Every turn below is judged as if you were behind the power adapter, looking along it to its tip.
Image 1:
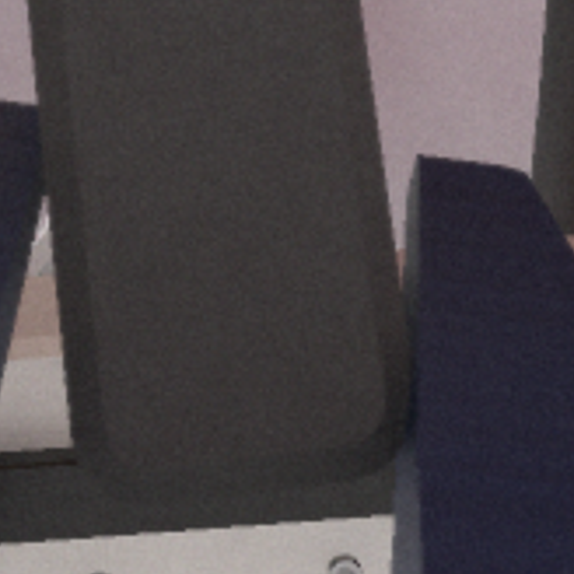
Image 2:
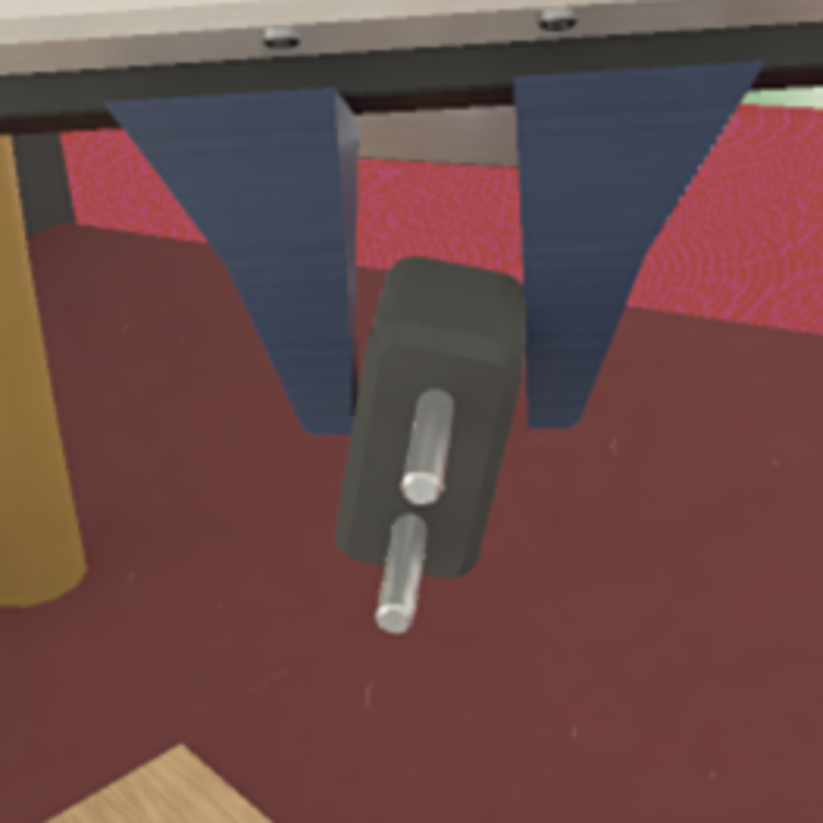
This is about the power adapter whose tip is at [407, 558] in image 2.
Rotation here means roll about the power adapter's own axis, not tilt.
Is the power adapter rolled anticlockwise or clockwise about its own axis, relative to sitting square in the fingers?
anticlockwise
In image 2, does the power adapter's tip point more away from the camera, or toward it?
toward
